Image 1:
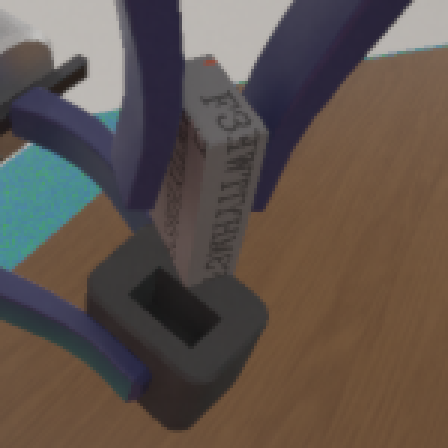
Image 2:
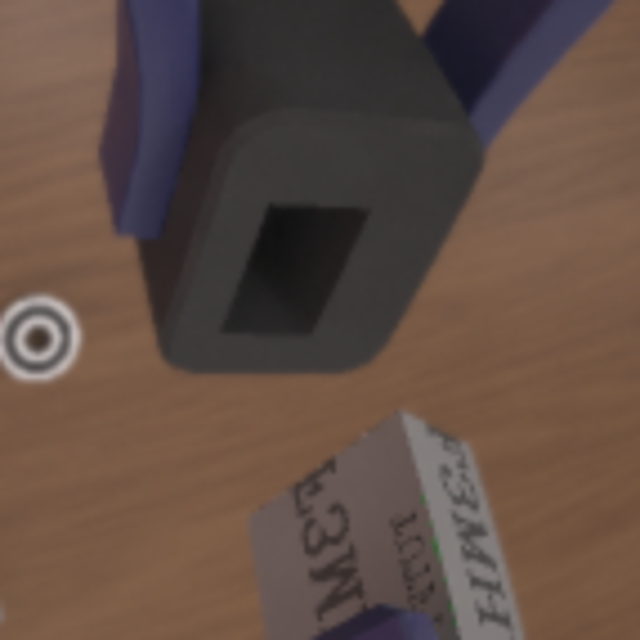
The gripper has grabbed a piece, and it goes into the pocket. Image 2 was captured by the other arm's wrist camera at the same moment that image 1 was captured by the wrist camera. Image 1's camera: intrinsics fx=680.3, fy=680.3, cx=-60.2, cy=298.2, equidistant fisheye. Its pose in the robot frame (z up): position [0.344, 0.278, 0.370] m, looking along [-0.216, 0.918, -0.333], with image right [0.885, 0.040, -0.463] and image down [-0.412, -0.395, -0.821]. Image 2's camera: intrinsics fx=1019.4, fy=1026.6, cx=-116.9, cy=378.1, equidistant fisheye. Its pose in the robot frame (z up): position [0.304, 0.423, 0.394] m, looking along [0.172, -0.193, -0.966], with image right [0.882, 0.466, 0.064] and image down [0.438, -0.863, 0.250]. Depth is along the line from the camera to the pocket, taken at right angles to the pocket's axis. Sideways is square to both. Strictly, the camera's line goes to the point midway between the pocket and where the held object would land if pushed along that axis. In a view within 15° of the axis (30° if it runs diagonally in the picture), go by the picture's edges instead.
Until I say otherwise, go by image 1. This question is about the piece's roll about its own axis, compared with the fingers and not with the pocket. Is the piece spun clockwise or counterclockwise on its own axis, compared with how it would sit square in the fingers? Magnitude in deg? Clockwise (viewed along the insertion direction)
Counterclockwise, 10°
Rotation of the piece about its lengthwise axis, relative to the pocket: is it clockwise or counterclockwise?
Clockwise
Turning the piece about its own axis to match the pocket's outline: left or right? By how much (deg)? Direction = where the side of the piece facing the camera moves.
Right, 27°
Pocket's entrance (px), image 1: (175, 306)
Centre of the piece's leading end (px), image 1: (190, 241)
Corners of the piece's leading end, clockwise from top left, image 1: (149, 212), (195, 199), (234, 273), (185, 288)
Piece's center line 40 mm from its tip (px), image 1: (208, 113)
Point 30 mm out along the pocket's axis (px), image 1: (192, 238)
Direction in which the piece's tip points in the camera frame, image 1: [0.21, 0.50, 0.84]
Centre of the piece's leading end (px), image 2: (356, 479)
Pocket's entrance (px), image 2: (292, 274)
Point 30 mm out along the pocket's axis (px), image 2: (358, 498)
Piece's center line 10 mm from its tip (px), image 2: (376, 565)
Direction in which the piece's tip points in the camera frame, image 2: [0.04, -0.78, 0.62]
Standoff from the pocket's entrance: 28 mm
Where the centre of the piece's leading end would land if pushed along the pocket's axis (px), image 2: (294, 272)
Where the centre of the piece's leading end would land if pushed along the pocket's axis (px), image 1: (174, 304)
